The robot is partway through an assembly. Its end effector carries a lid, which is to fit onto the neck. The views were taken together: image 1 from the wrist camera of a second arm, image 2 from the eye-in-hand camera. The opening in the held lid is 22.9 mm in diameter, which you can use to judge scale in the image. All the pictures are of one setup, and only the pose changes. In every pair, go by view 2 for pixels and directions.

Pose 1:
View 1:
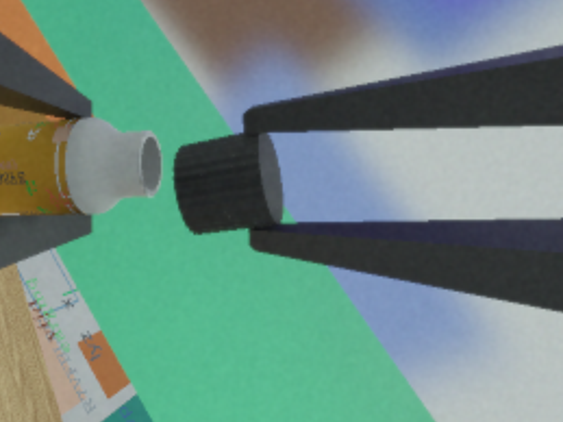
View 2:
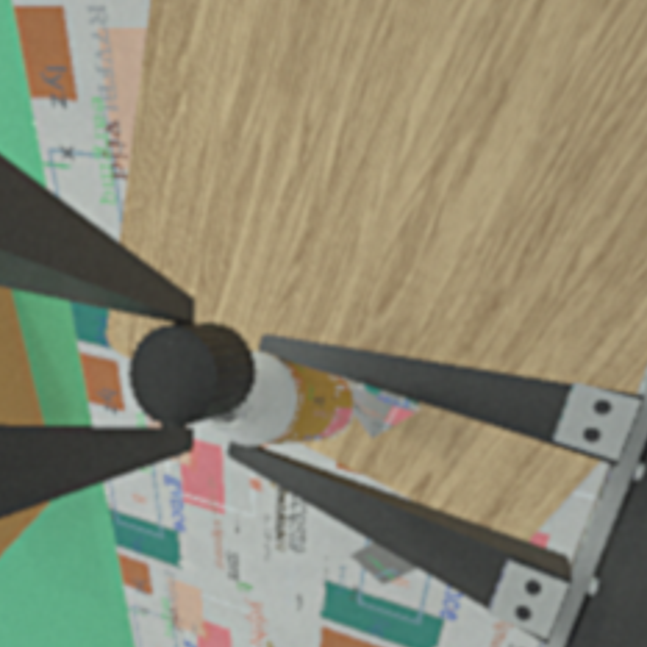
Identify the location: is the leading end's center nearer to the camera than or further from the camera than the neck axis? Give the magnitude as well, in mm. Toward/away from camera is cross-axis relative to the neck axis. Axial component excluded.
Nearer, 4 mm
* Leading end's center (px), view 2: (214, 369)

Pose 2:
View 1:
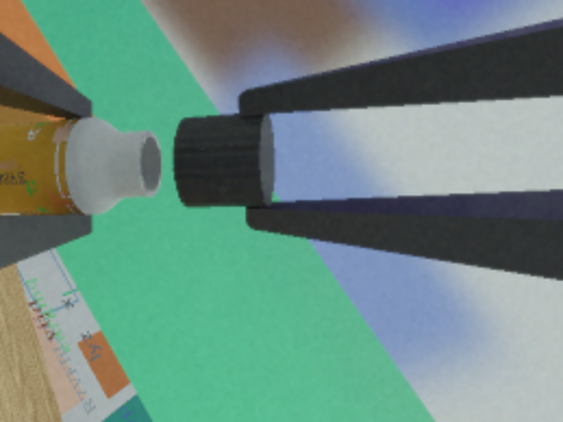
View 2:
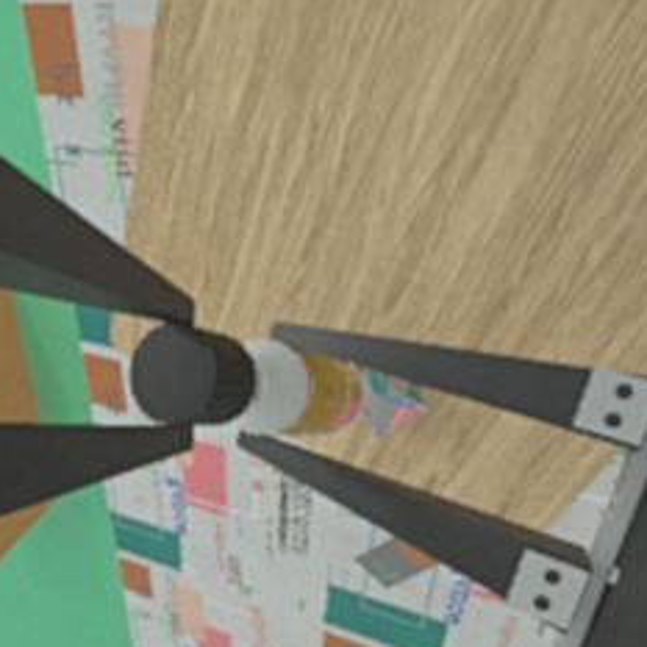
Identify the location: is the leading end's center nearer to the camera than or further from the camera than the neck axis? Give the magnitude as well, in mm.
0 mm
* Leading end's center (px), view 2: (215, 380)

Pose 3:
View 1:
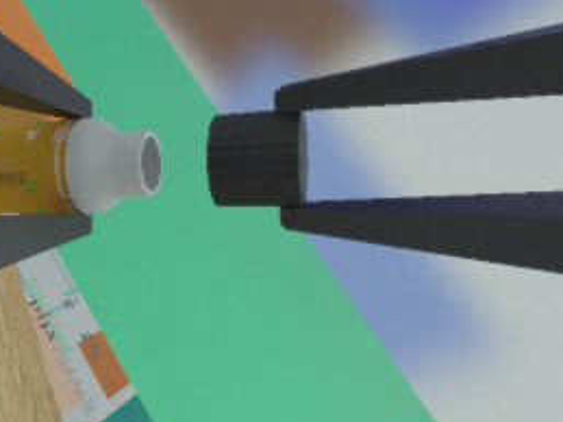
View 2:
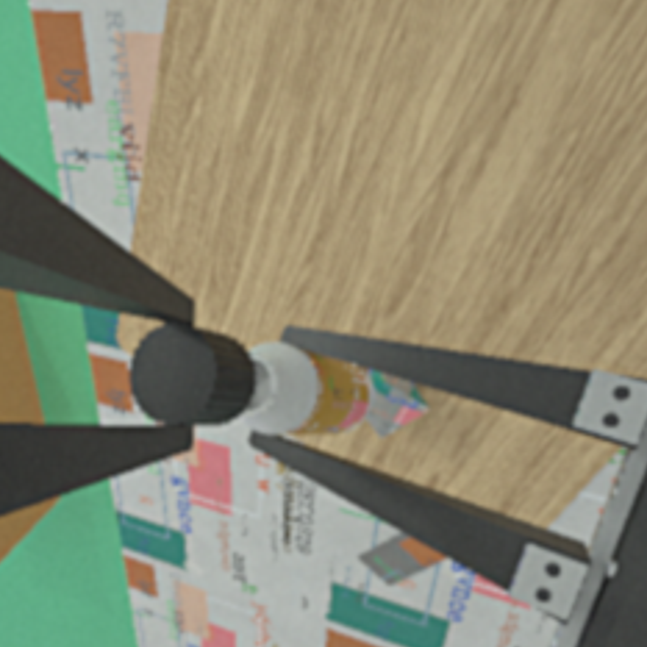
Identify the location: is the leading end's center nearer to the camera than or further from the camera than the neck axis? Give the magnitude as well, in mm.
0 mm
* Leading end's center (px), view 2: (215, 380)
